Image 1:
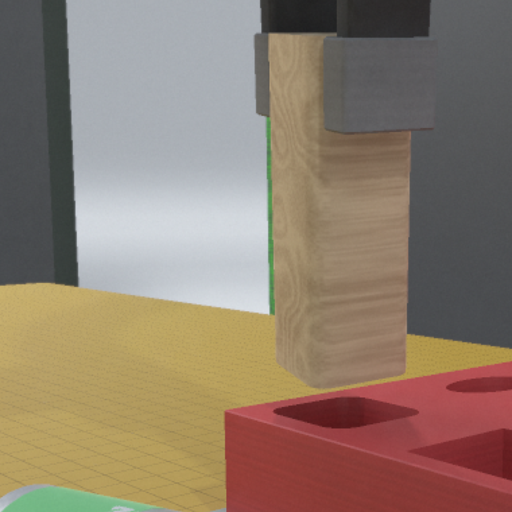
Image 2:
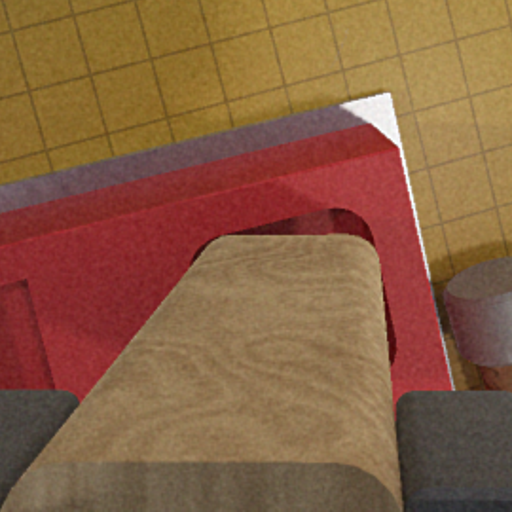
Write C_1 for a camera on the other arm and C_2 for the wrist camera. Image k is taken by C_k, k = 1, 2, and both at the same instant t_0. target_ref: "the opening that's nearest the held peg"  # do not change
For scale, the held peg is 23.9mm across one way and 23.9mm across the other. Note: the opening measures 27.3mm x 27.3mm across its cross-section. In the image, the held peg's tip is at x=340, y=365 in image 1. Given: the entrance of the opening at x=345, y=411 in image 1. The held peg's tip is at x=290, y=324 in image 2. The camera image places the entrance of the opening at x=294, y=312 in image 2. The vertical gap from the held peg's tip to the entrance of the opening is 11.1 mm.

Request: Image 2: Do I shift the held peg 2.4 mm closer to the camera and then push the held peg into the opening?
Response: No. That move goes the wrong way. Tilt the held peg's rear end 8° right and 6° farther from the camera, pivoting on its tip. Twist it 13° counterclockwise, as seen from its rear end. Shift the held peg 2.4 mm farther from the camera. Then guide it straight in.
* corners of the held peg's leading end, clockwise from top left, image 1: x=270, y=358, x=361, y=343, x=412, y=373, x=315, y=391
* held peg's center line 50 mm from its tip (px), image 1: x=339, y=141
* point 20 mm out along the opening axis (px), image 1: x=345, y=325
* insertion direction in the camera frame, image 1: [0.00, 0.99, 0.15]
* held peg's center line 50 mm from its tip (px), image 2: x=245, y=497
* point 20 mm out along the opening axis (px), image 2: x=307, y=366
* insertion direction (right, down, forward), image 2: [-0.13, -0.07, 0.99]
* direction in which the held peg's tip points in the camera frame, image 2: [0.02, 0.00, 1.00]
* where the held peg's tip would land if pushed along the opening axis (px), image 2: x=284, y=297
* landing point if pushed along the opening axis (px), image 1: x=340, y=413
